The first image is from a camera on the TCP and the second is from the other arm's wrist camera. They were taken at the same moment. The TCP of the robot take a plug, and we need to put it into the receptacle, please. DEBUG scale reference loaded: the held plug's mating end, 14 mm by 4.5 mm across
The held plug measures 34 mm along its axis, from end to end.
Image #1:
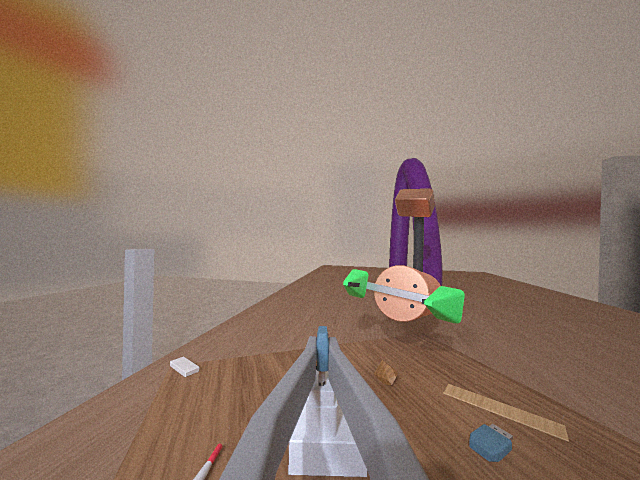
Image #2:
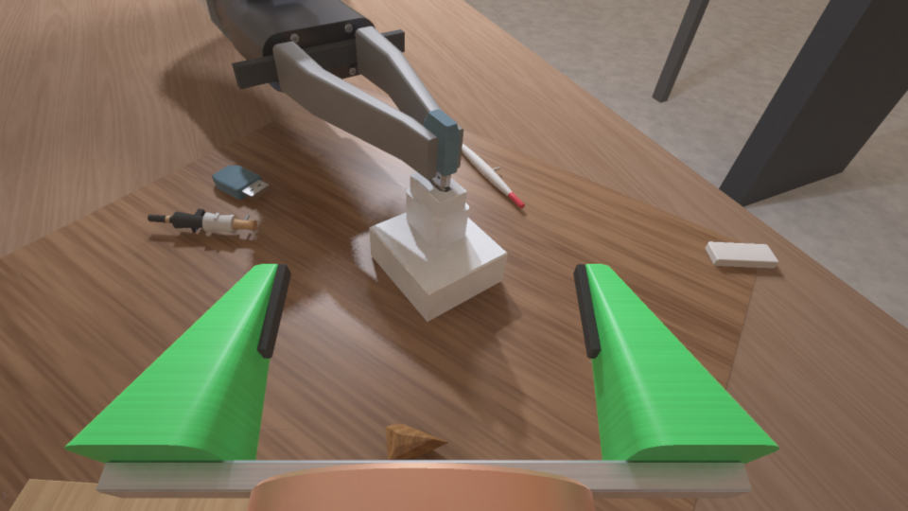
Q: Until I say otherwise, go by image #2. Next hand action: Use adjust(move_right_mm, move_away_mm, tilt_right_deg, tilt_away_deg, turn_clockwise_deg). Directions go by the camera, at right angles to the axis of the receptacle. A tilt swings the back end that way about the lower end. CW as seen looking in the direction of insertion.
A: adjust(0.1, -0.2, -1, 0, 0)
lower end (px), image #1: [322, 377]
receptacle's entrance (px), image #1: [321, 379]
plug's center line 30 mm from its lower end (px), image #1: [322, 335]
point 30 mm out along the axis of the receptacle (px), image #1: [322, 338]
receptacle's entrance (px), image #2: [438, 183]
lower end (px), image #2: [438, 179]
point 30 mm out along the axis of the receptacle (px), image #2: [441, 129]
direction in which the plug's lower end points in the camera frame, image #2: [-0.08, 0.70, 0.71]
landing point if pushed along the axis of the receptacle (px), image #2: [438, 182]
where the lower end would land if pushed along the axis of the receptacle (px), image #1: [321, 379]
